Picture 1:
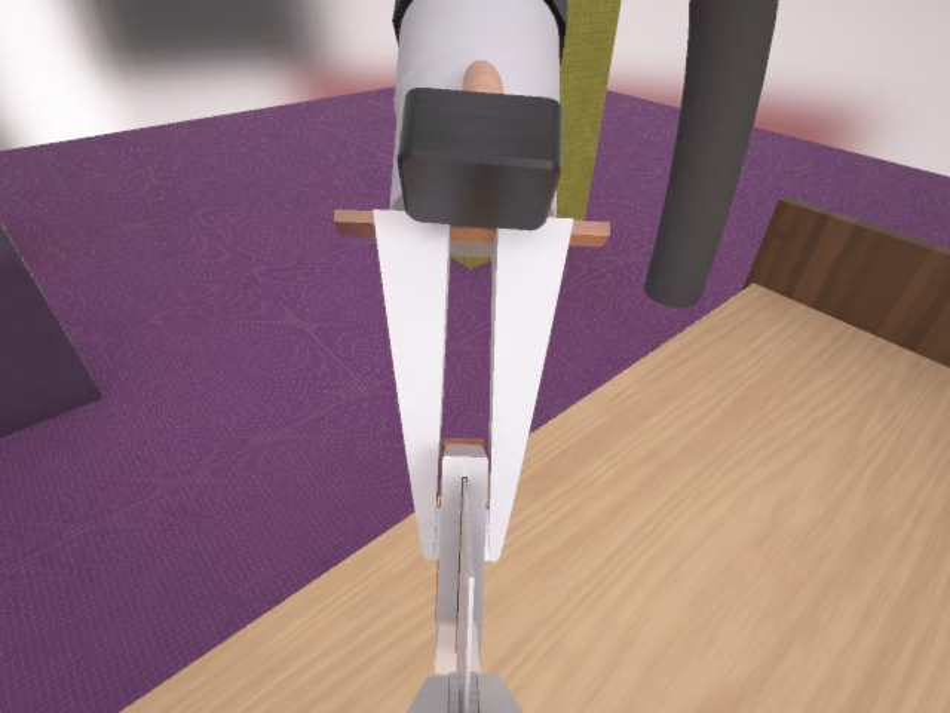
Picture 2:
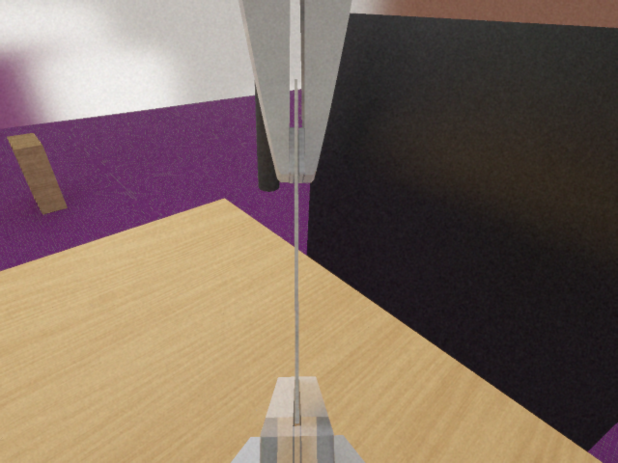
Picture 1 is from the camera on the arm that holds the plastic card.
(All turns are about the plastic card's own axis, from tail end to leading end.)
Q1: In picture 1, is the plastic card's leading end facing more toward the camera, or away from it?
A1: away

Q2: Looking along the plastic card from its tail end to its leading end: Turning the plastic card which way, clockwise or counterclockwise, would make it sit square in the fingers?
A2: counterclockwise
